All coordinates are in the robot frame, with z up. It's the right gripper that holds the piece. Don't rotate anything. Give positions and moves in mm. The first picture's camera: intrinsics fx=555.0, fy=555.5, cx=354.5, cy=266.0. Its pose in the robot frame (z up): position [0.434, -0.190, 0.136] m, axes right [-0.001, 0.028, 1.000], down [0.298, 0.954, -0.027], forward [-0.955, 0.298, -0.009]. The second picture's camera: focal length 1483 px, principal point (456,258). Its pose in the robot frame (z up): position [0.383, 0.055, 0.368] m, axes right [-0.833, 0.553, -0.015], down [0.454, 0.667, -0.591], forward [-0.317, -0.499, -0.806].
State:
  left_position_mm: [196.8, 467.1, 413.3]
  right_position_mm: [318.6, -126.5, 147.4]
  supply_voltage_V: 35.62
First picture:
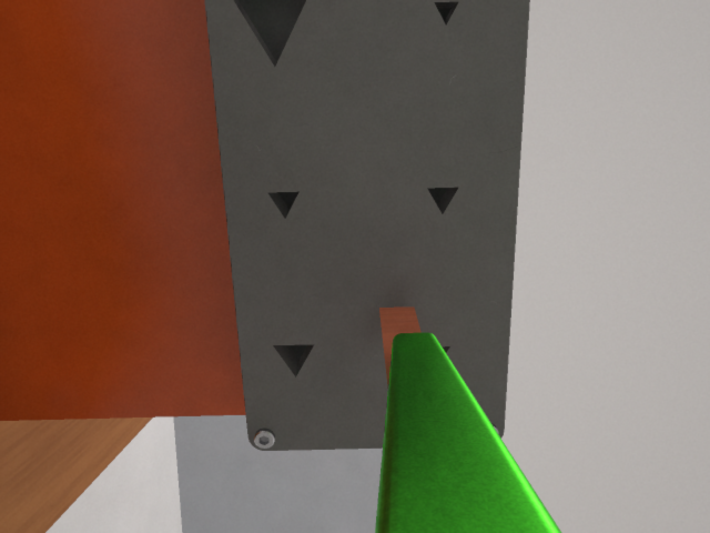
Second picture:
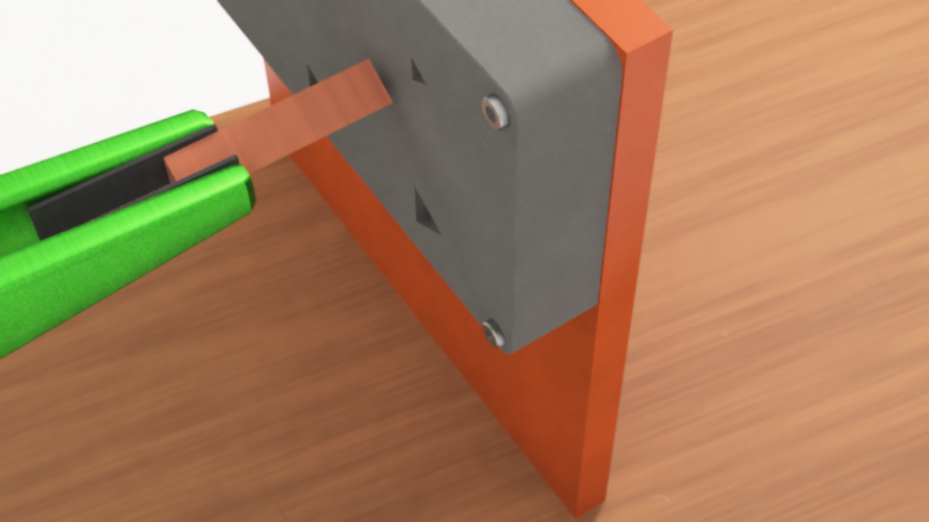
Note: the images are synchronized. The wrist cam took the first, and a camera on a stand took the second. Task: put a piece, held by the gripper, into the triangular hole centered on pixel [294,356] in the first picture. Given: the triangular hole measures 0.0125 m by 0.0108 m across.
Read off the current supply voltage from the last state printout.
35.62 V

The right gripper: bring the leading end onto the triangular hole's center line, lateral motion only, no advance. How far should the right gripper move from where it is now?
[0.0, 12.7, -30.8]

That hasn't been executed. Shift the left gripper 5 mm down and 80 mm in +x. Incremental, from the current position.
[80.0, 0.0, -5.0]
